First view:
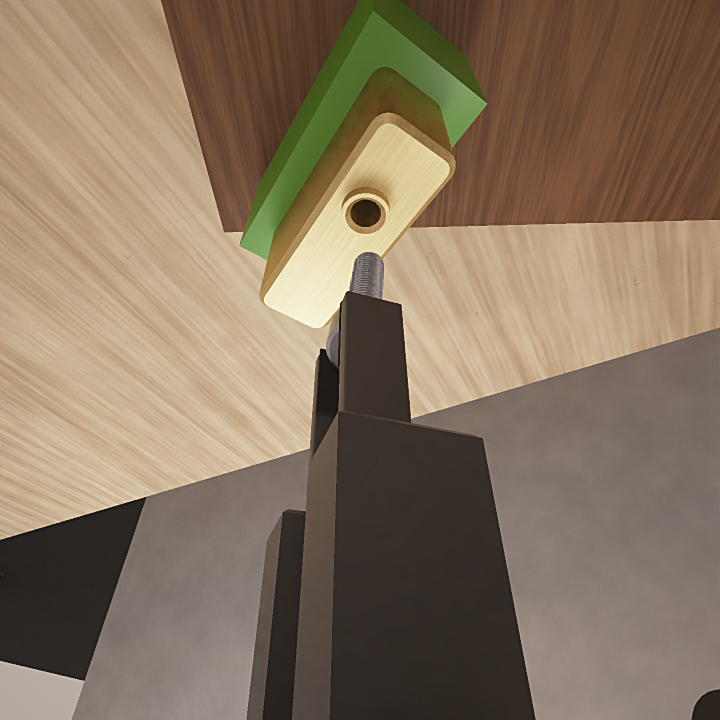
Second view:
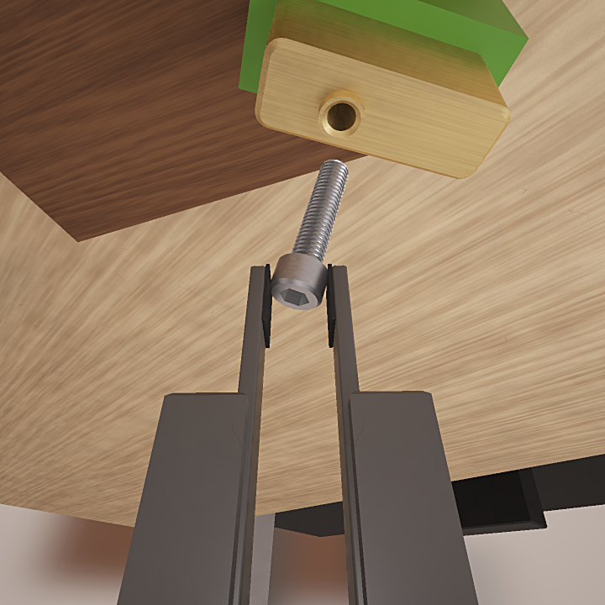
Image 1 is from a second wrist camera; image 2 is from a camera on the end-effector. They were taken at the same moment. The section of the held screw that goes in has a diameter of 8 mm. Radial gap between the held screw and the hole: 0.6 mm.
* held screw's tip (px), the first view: [369, 265]
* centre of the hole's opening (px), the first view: [365, 216]
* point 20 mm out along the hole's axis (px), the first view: [365, 255]
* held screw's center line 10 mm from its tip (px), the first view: [367, 281]
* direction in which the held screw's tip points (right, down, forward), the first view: [0.05, -0.54, 0.84]
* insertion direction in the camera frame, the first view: [0.00, -0.72, 0.69]
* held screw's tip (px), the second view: [334, 170]
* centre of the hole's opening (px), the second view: [341, 119]
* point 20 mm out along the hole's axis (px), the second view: [341, 156]
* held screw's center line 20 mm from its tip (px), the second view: [317, 224]
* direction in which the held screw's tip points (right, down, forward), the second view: [0.25, -0.84, 0.49]
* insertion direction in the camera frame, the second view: [0.05, -0.79, 0.61]
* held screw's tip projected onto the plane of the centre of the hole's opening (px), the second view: [335, 118]
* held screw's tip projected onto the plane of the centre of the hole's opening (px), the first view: [368, 211]
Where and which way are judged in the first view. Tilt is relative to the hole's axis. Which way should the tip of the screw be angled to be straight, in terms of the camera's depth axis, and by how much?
Toward the camera, 13.6°
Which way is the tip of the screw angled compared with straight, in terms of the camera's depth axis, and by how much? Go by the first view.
Away from the camera, 13.6°
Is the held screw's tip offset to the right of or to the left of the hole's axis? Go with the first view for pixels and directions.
right
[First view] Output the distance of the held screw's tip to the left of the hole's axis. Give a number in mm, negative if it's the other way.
-1.0
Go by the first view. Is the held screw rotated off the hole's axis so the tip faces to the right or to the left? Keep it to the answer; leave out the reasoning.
right
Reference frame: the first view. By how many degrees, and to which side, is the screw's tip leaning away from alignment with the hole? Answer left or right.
2.9 degrees, right
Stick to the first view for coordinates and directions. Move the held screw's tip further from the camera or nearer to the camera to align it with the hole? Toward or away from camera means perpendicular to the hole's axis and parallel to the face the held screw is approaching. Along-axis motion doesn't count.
further
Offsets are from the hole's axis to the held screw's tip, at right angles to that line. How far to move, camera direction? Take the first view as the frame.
1.7 mm away from the camera.
